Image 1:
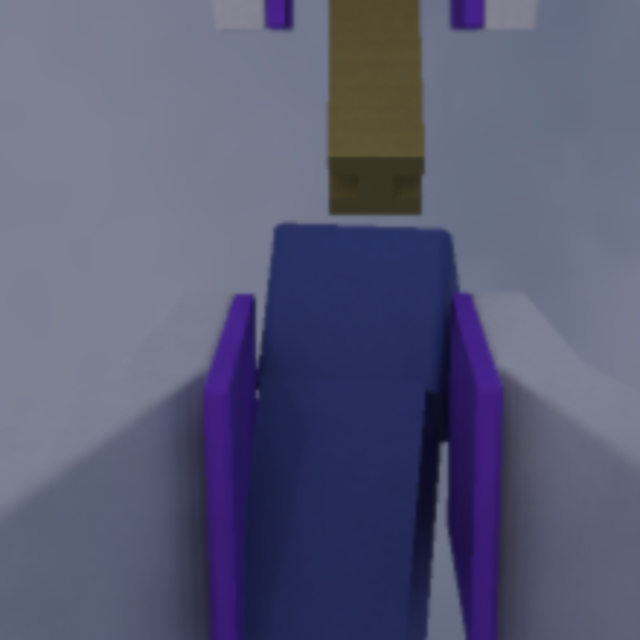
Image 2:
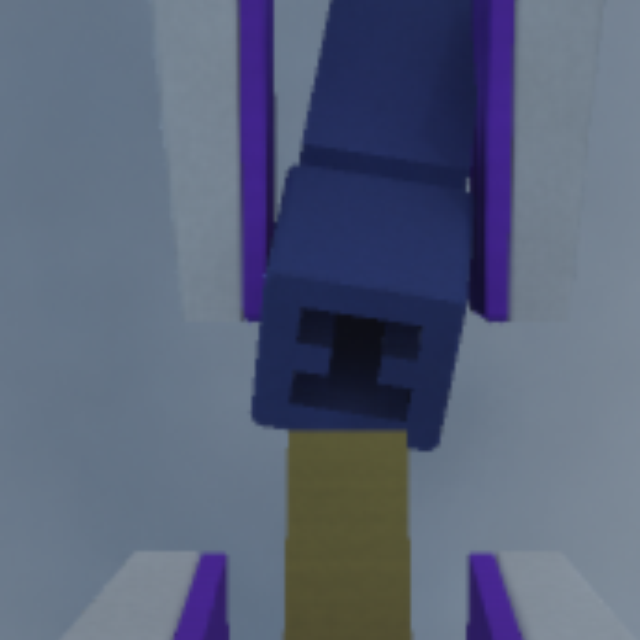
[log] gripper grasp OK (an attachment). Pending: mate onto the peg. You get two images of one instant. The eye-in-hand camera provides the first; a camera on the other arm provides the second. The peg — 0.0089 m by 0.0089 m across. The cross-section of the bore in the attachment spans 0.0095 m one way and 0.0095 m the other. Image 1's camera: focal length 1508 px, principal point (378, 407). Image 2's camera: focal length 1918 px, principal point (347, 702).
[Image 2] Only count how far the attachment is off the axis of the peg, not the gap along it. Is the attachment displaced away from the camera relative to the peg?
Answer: No
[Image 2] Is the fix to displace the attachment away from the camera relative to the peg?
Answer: Yes
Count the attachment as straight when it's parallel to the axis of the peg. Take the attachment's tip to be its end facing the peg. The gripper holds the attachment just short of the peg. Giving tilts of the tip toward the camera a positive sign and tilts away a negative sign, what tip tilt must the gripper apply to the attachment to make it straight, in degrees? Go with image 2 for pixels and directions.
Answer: -12°
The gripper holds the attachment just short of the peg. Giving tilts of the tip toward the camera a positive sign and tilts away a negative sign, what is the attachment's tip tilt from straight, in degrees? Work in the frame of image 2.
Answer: +12°
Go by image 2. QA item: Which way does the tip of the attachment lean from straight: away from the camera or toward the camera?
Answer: The tip leans 12° toward the camera.
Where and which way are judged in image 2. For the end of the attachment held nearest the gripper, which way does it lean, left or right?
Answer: right
